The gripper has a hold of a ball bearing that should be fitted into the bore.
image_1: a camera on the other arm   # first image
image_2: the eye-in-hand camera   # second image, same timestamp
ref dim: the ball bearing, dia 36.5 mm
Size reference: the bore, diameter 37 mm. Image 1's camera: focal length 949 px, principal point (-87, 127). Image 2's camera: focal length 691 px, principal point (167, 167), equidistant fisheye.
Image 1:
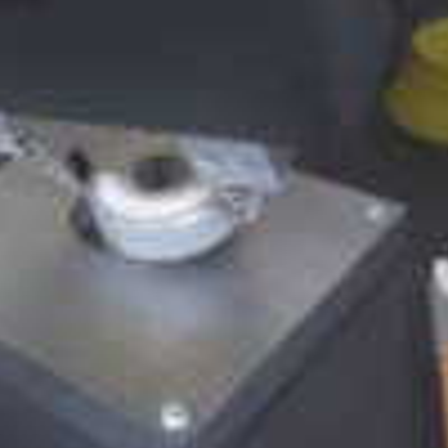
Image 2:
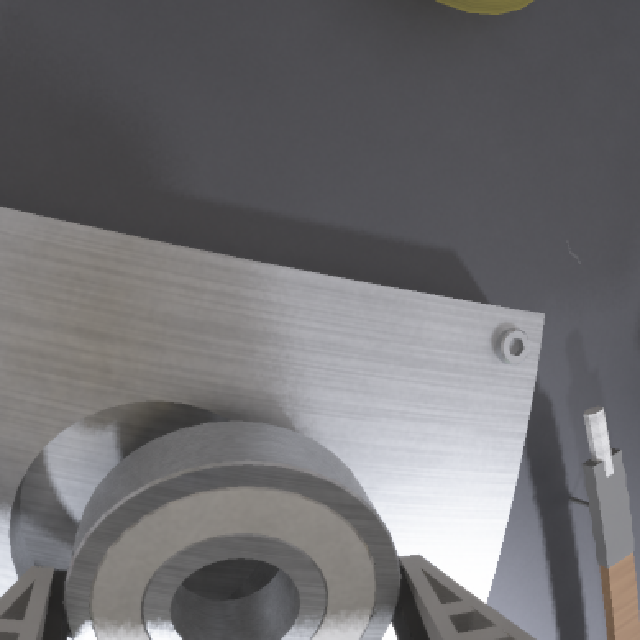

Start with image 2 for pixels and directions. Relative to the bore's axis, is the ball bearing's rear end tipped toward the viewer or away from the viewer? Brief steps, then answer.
Leading end at (227, 555)
10 mm back along its center line: (234, 601)
If it were straight, that would be at (243, 585)
The difference has a component of 12.7 px away from the viewer
At about 7.87 px/mm, that's 12.7 / 7.87 = 1.6 mm
Its rear end leans asin(1.6 / 10) = 9° that way, so its leading end points toward the viewer
Final answer: away

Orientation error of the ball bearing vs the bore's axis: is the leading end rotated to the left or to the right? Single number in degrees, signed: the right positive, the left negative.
8

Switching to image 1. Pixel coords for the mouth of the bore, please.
(140, 215)

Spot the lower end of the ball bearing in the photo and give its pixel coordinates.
(168, 205)

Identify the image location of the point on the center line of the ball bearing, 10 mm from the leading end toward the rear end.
(160, 177)

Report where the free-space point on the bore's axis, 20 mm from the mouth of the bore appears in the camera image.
(135, 151)

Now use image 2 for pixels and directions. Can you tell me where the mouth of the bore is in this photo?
(154, 539)

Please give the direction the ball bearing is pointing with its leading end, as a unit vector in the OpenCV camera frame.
[0.00, 0.01, 1.00]

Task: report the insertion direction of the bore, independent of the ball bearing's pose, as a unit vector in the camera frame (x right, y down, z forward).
[-0.09, 0.21, 0.97]

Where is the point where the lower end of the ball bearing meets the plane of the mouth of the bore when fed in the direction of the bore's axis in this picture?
(219, 541)

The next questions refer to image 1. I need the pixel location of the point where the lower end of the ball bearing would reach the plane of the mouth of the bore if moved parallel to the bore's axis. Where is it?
(169, 223)
